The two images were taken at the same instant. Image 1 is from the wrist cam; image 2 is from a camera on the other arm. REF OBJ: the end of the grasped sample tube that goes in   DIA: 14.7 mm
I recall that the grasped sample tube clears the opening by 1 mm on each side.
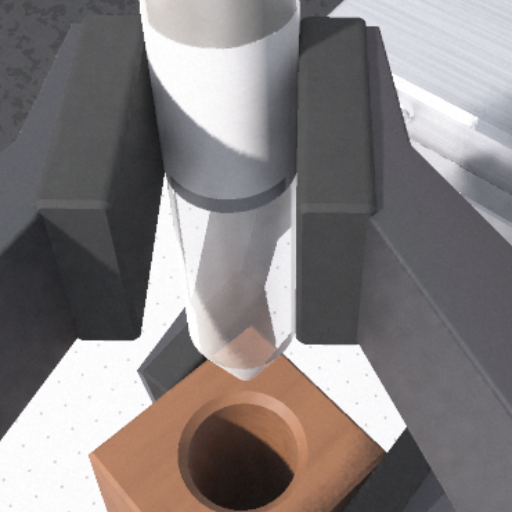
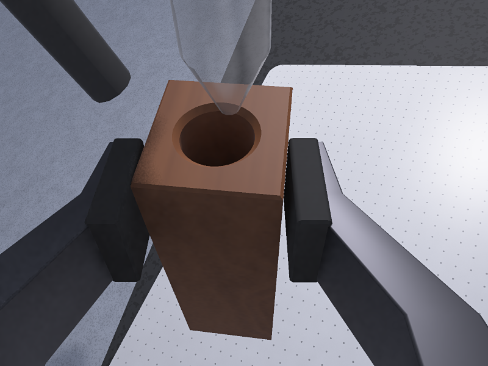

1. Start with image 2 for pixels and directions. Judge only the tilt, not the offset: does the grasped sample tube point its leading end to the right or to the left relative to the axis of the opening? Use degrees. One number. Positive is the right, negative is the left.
0
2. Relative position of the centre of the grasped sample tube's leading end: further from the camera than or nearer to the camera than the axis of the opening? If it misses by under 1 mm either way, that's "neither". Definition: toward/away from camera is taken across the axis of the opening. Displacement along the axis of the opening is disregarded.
Nearer
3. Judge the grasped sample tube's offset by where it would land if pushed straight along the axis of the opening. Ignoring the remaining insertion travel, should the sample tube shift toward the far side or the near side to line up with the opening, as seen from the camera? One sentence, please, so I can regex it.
It should shift toward the far side.
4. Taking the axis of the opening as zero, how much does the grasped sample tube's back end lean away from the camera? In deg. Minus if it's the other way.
1
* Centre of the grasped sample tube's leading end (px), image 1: [246, 369]
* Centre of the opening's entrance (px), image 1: [242, 450]
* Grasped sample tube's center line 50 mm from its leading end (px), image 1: [229, 132]
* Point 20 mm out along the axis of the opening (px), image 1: [237, 383]
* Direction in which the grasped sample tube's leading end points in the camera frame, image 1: [0.01, 0.70, 0.71]
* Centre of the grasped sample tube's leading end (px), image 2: [229, 108]
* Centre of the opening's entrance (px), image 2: [216, 132]
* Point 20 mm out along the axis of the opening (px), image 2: [207, 54]
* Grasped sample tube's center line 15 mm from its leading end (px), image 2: [224, 35]
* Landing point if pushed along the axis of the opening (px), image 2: [233, 151]
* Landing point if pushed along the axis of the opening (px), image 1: [248, 409]
